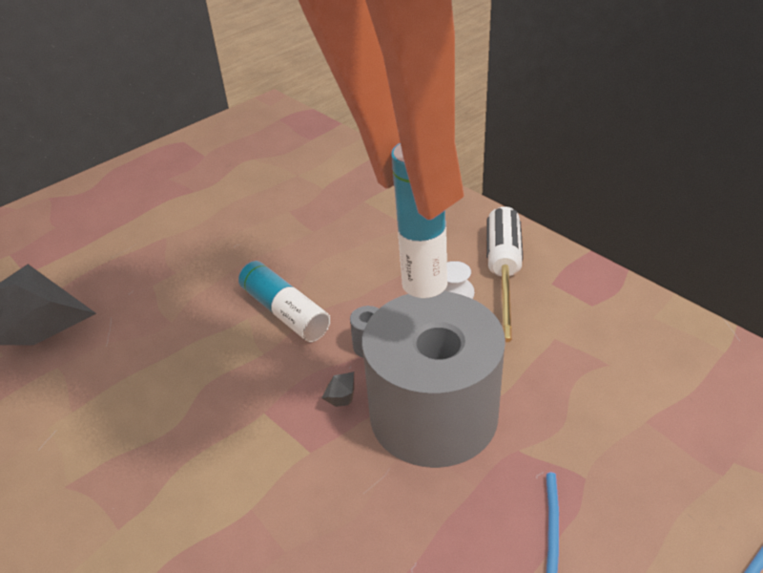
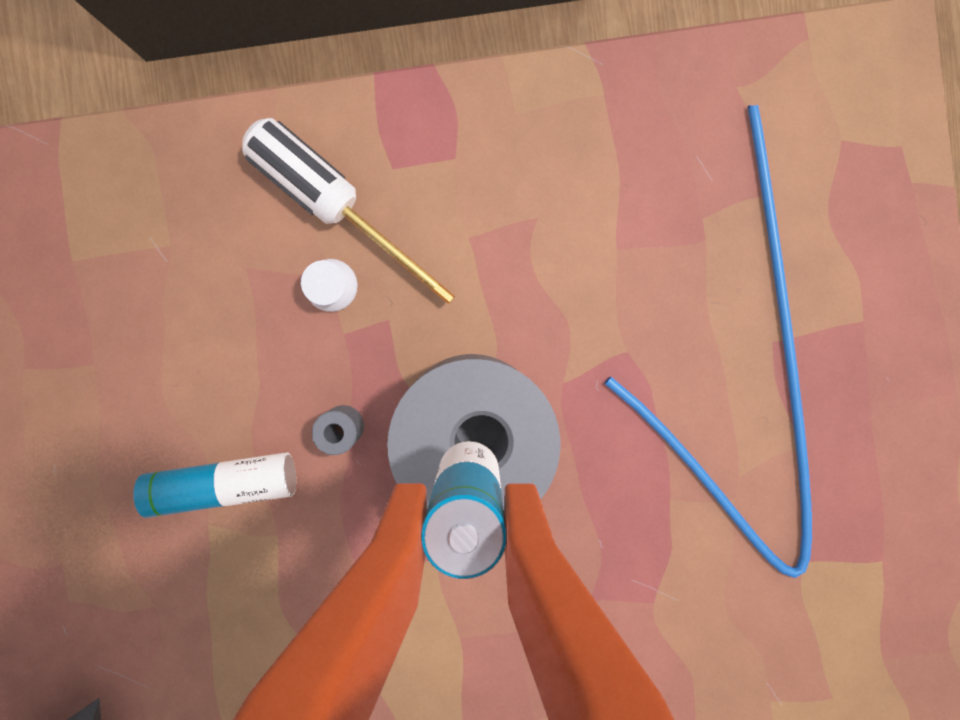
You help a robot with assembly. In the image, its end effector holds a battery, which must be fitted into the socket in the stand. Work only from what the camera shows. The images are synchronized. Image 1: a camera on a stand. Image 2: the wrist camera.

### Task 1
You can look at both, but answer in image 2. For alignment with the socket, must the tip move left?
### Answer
no
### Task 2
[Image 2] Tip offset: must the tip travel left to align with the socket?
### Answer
no
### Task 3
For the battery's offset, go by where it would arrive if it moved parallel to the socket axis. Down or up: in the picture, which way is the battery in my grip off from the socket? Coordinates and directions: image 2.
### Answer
down
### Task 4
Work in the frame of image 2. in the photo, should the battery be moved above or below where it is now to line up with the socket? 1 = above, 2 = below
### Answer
1
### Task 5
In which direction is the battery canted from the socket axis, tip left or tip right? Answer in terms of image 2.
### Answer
right
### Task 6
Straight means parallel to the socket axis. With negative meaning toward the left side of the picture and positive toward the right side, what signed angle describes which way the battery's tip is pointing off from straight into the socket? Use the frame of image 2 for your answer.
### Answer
+2°
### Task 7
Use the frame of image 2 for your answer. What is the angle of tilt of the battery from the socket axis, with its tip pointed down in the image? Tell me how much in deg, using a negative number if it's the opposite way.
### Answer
-1
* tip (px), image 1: [424, 283]
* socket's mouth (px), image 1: [438, 340]
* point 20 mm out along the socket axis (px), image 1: [438, 311]
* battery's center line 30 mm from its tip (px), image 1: [421, 231]
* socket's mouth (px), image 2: [481, 442]
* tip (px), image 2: [468, 470]
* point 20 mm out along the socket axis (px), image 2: [483, 451]
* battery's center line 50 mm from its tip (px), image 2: [465, 513]
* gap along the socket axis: 35.5 mm
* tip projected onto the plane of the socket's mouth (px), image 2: [467, 451]
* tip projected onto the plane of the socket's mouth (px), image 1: [425, 337]
